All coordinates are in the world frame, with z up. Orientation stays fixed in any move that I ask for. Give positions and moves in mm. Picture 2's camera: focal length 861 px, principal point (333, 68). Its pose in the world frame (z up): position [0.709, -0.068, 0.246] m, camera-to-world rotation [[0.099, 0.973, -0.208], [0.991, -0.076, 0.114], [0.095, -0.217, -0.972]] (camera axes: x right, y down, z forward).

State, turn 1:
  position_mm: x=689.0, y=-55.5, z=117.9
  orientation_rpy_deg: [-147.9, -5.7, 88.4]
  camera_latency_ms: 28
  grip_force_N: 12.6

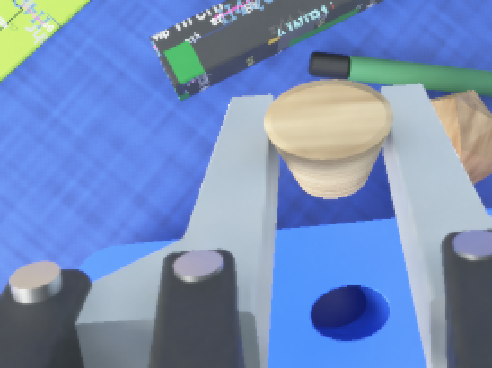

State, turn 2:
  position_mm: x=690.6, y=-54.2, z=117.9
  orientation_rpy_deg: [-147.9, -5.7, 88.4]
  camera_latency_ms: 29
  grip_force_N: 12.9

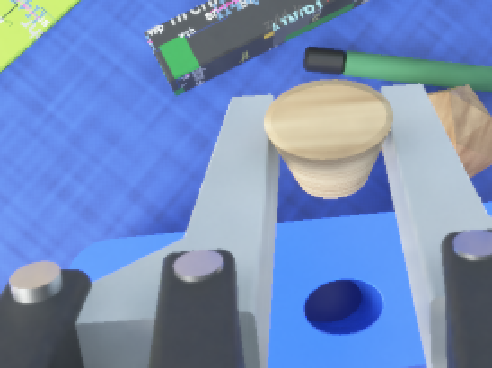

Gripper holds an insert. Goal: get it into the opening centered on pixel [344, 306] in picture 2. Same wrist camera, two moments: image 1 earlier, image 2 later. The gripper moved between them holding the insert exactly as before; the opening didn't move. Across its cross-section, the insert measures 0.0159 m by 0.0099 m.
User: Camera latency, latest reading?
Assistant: 29 ms
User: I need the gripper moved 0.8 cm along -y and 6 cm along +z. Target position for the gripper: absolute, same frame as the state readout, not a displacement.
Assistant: x=690.6, y=-62.2, z=177.9
